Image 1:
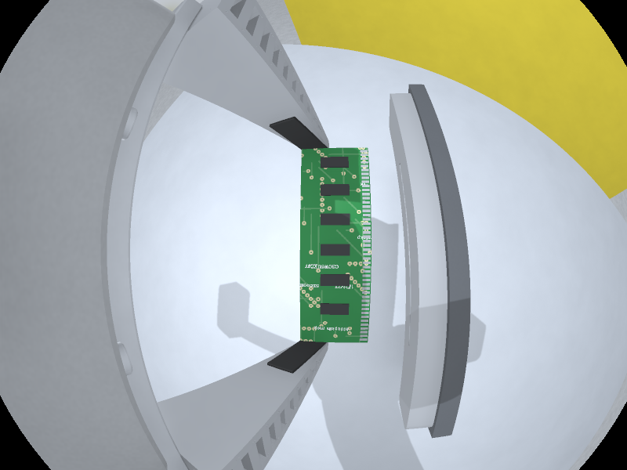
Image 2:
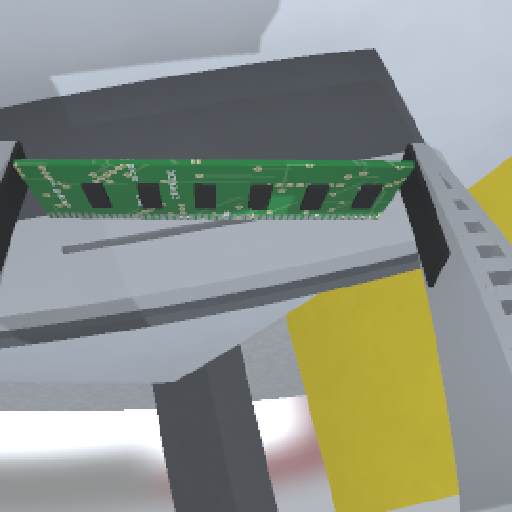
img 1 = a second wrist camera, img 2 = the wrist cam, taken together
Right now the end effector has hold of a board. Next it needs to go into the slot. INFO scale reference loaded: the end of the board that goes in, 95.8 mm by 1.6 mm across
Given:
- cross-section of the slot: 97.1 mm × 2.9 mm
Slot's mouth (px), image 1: (409, 248)
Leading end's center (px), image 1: (371, 245)
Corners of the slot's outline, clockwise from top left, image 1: (400, 164), (409, 343), (408, 342), (399, 166)
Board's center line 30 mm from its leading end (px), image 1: (307, 245)
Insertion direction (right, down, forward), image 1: [0.97, -0.04, -0.24]
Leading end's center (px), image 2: (213, 217)
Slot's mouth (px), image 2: (209, 225)
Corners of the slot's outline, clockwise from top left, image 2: (65, 246), (346, 195), (348, 202), (66, 253)
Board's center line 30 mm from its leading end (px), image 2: (213, 168)
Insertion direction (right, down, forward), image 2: [0.02, 0.56, 0.83]
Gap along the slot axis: 19.2 mm
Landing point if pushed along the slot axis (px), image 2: (215, 247)
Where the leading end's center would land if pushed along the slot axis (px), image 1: (411, 243)

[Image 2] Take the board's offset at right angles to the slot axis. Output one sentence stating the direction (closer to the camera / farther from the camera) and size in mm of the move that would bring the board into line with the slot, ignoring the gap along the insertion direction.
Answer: Move it 8.2 mm farther from the camera.

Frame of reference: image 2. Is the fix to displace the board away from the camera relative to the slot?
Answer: Yes

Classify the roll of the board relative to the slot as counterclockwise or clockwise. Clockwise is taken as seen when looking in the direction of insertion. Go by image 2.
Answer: Clockwise

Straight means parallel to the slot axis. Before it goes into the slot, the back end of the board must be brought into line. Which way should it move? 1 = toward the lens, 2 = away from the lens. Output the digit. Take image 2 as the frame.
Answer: 2

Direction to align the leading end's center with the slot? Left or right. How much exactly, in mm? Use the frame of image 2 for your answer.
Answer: Left, 1.5 mm

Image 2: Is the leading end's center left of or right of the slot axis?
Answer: Right

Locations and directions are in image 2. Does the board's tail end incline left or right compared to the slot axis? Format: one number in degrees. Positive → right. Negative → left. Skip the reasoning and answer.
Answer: 1

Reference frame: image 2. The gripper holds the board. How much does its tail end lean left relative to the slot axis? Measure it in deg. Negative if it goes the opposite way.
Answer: -1
